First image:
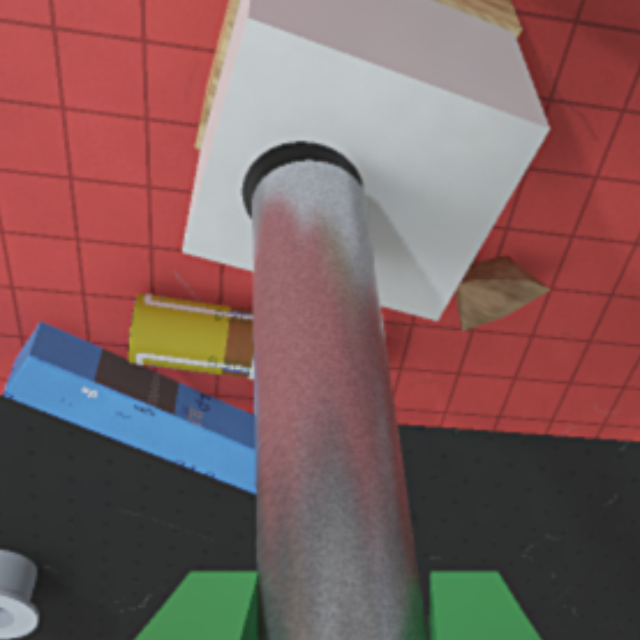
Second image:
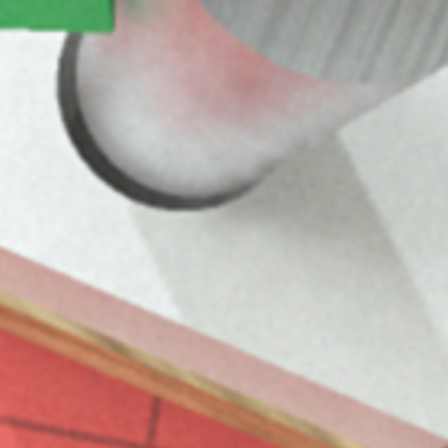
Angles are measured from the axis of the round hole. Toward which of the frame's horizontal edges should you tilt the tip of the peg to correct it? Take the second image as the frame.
Toward the bottom edge
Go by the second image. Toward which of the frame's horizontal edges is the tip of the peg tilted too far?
Toward the top edge
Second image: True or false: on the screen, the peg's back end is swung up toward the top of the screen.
False
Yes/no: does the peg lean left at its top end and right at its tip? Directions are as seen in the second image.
no
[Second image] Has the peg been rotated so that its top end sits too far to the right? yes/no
yes
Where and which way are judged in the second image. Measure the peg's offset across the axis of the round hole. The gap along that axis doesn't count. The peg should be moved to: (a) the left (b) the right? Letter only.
a
